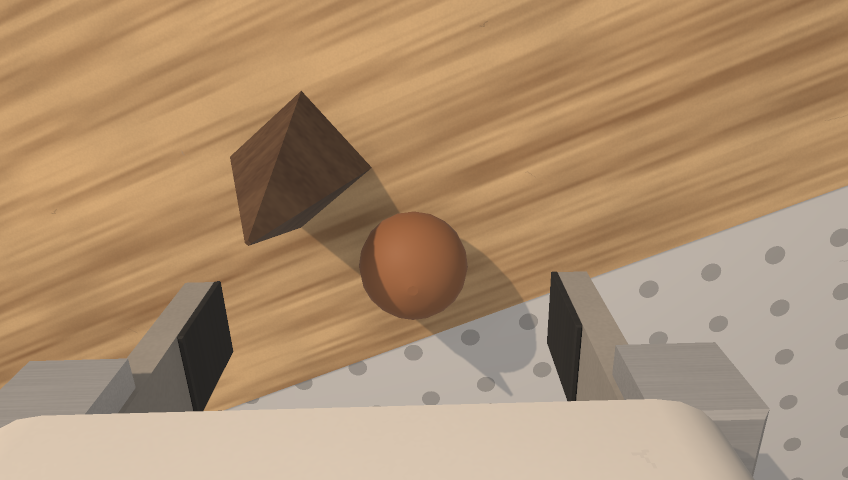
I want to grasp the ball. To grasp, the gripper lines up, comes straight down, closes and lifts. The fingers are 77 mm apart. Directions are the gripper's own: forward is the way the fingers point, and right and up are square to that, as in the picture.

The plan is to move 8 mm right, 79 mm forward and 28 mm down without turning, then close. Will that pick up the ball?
Yes

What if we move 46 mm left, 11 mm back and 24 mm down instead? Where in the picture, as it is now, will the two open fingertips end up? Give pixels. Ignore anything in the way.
[40, 431] and [360, 422]

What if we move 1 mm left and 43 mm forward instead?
[266, 244] and [518, 237]
